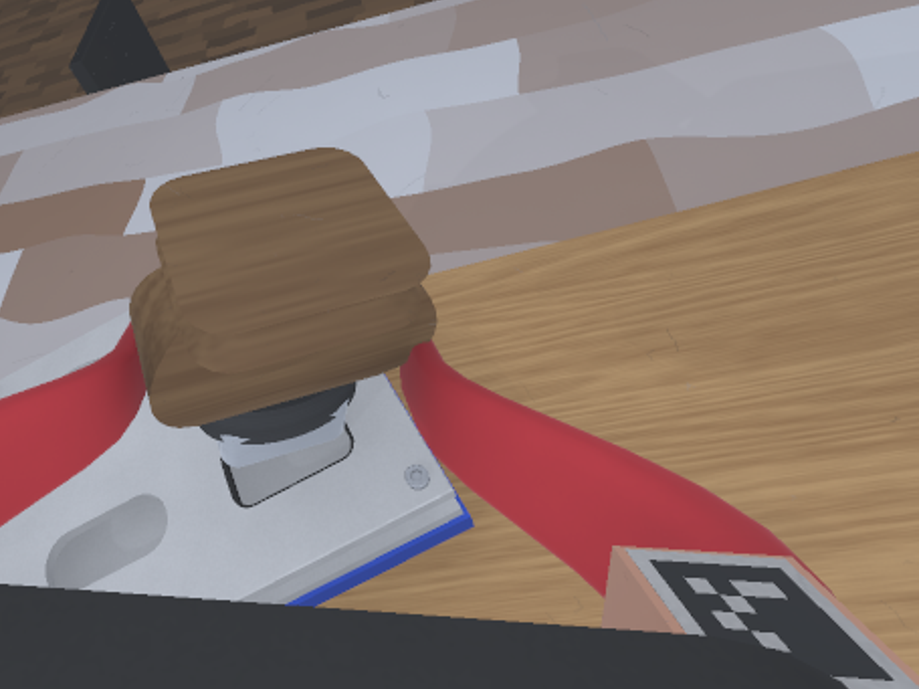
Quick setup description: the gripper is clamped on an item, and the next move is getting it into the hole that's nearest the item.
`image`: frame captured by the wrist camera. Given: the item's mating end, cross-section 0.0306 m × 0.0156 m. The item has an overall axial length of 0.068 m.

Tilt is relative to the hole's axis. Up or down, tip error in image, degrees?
Down 3°
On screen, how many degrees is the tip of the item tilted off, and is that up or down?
3°, down
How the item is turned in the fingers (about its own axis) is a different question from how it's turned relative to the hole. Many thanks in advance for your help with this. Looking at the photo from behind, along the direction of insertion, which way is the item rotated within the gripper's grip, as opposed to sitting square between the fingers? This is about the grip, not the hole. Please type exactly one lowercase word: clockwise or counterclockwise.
counterclockwise
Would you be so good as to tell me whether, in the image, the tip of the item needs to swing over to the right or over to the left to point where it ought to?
It needs to swing 20° over to the right.
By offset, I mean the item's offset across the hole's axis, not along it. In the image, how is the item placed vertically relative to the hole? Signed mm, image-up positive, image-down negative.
+3.8 mm
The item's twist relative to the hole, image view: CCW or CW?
CW
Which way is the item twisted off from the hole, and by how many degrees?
Clockwise, 2°
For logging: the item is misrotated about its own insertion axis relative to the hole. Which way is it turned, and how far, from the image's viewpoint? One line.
clockwise 2 degrees
